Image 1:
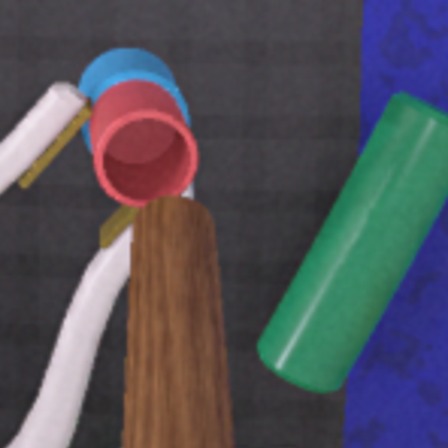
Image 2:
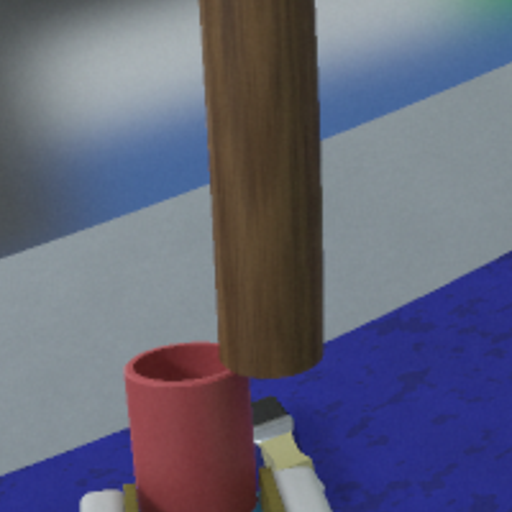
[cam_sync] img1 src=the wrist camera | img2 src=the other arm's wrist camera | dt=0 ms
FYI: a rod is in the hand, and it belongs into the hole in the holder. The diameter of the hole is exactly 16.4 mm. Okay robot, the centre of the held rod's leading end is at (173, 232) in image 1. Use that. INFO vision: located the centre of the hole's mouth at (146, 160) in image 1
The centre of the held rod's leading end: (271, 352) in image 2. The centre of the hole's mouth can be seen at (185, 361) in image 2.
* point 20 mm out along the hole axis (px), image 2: (173, 239)
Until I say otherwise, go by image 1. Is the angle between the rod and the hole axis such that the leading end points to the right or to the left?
right
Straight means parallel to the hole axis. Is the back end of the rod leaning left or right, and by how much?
Left, 7°
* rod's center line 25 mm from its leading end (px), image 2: (266, 197)
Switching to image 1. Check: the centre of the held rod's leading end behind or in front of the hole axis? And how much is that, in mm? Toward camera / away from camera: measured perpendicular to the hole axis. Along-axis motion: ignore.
14.4 mm behind
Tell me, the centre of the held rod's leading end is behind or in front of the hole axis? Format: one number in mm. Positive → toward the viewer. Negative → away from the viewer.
-14.4
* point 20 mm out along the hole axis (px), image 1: (157, 194)
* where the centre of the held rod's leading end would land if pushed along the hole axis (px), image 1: (171, 227)
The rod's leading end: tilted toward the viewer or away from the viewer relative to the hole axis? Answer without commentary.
toward
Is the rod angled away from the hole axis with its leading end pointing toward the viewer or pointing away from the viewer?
toward
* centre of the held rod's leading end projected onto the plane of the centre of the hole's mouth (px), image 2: (272, 367)
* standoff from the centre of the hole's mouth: 2.4 mm
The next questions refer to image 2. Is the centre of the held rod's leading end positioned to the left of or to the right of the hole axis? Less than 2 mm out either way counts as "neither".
right
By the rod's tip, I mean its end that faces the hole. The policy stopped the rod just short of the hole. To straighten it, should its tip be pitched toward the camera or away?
Its tip should be pitched toward the camera.
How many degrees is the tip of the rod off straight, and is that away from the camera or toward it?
9°, away from the camera
